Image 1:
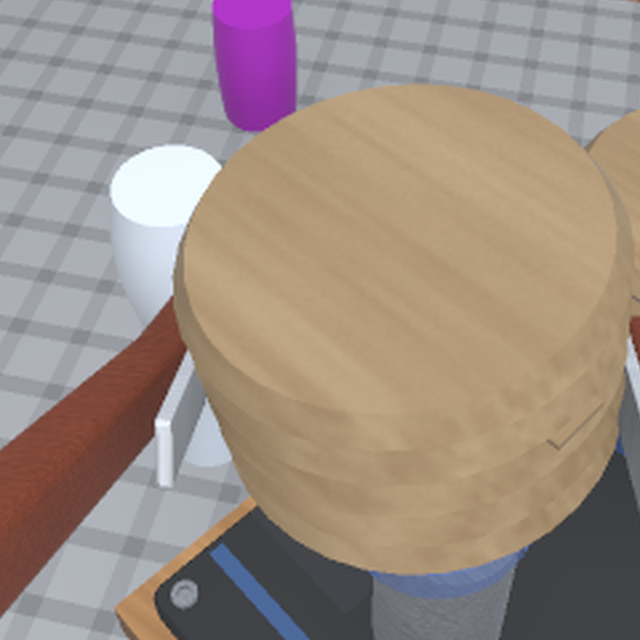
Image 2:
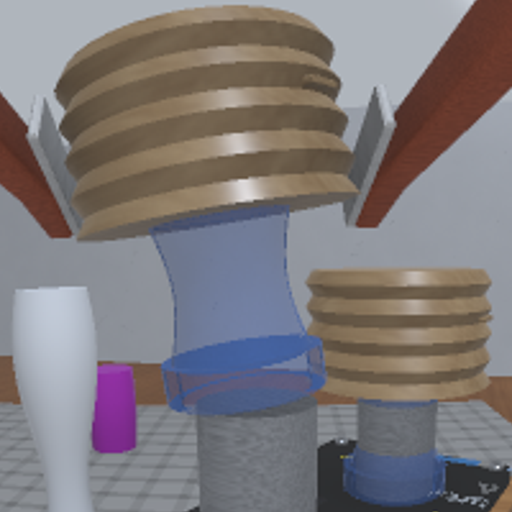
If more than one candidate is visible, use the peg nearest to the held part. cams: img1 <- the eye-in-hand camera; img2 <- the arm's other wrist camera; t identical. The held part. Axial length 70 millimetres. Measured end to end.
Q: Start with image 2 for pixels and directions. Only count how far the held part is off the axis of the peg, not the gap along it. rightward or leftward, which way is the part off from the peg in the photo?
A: leftward
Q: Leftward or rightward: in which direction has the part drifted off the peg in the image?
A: Leftward
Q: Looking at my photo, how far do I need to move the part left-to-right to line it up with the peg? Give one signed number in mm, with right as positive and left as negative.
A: +2 mm
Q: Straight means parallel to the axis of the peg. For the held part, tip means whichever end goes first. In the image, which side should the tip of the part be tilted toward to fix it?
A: Left
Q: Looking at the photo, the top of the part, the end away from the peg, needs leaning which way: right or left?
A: right
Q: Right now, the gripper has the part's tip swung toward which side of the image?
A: Right
